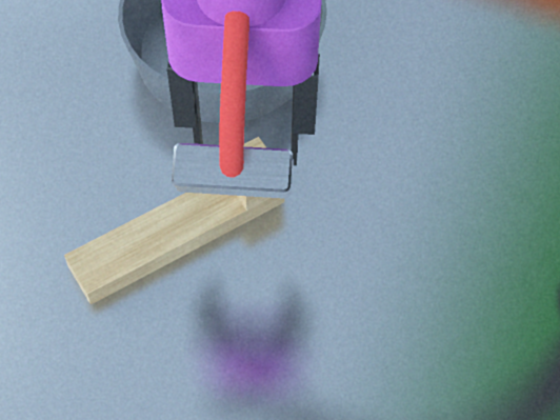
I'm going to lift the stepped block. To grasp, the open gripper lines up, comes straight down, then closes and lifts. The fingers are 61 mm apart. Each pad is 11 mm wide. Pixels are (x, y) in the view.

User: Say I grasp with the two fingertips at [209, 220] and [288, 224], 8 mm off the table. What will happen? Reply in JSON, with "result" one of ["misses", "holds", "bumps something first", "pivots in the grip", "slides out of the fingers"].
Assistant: {"result": "bumps something first"}
